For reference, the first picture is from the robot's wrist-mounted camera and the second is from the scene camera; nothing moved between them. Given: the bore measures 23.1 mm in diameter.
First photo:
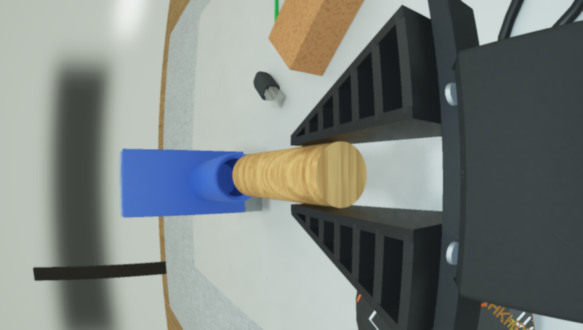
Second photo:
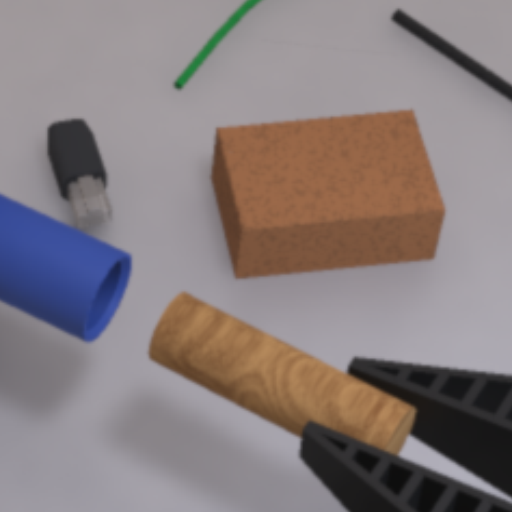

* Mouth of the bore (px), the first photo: (237, 177)
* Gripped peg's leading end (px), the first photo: (252, 175)
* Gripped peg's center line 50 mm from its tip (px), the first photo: (301, 174)
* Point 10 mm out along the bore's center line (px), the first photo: (244, 176)
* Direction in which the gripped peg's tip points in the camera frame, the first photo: [-0.50, 0.01, 0.86]
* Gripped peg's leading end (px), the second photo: (168, 326)
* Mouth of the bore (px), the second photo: (108, 298)
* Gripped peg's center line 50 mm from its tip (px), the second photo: (315, 401)
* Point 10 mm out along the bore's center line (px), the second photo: (137, 311)
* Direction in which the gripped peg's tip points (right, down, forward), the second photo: [-0.83, -0.41, 0.38]
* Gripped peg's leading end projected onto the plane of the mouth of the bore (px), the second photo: (108, 297)
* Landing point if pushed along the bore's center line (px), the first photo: (237, 177)
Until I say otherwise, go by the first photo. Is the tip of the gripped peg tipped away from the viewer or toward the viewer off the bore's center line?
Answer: Away
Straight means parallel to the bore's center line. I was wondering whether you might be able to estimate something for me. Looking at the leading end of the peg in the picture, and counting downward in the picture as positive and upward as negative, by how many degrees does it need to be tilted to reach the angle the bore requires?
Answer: +3°
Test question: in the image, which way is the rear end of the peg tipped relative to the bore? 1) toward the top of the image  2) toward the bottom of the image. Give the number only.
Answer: 2
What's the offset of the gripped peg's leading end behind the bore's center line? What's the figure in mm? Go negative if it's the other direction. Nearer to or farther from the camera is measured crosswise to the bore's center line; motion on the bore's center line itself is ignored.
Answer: -0.1
